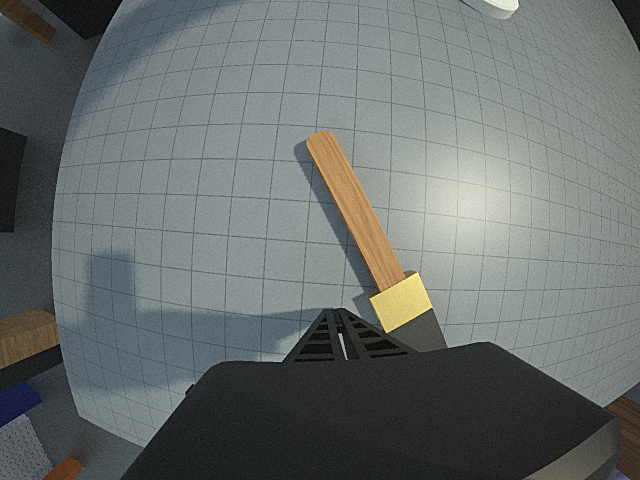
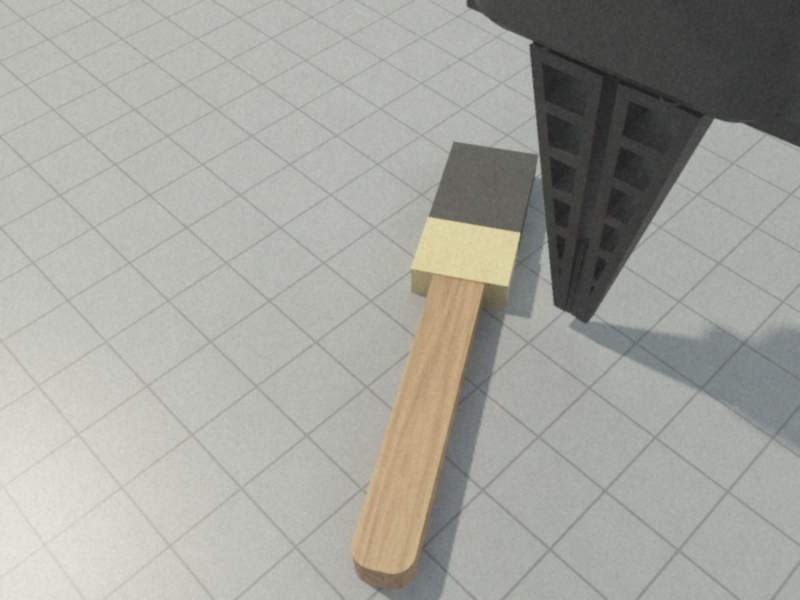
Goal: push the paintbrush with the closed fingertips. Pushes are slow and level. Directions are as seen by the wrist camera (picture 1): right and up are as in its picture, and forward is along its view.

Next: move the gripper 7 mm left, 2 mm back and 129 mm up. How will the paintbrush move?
It slides, and turns clockwise by about 10° (seen from above).

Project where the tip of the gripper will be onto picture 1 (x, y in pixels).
[322, 110]

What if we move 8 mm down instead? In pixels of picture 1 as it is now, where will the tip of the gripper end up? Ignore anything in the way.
[333, 323]
